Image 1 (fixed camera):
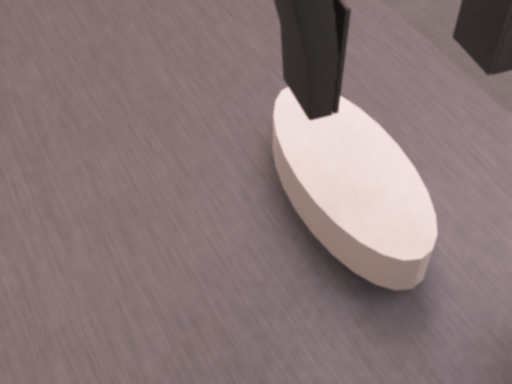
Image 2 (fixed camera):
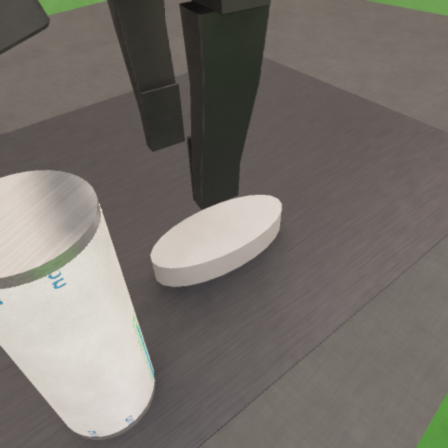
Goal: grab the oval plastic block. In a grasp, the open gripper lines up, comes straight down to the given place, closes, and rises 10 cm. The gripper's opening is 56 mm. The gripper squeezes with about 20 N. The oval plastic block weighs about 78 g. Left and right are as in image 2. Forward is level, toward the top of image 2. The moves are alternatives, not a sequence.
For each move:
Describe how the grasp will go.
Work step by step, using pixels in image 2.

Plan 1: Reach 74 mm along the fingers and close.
Open fingertips: (180, 228) and (216, 276)
Their height above the table: 9 mm
Way in: clear.
The fingers overlap it by 11 mm from their tips.
Width at the pads: 47 mm
Once gripped, the pads press on it head-on.
Weight: about 78 g
Center of mass: (220, 237), 20 mm horizontally from the middle of where it's gripped
The pads can hold that.
Answer: It's held firmly, and lifts cleanly.

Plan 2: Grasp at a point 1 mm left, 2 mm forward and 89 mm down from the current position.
Open fingertips: (181, 239) and (216, 286)
Their height above the table: -6 mm
Way in: a finger hits the table at (167, 239).
Answer: A finger hits the table on the way in.

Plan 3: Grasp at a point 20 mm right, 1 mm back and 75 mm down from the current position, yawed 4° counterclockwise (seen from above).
Open fingertips: (204, 230) and (247, 276)
Their height above the table: 8 mm
Way in: a finger hits the oval plastic block at (214, 213).
Answer: A finger hits the oval plastic block on the way in.

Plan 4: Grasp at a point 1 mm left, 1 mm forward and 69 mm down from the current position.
Open fingertips: (178, 223) and (214, 271)
Their height above the table: 14 mm
Way in: clear.
The fingers overlap it by 7 mm from their tips.
Width at the pads: 47 mm
Once gripped, the pads press on it head-on.
Weight: about 78 g
Center of mass: (220, 237), 21 mm horizontally from the middle of where it's gripped
The pads can hold that.
Answer: It's held firmly, and lifts cleanly.

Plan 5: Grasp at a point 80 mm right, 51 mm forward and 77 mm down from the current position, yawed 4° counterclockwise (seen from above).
Open fingertips: (274, 189) and (320, 224)
Their height above the table: 6 mm
Way in: clear.
Between the pads: nothing. They close 6 mm to the side of it.
Answer: The fingers miss it, and close on air.
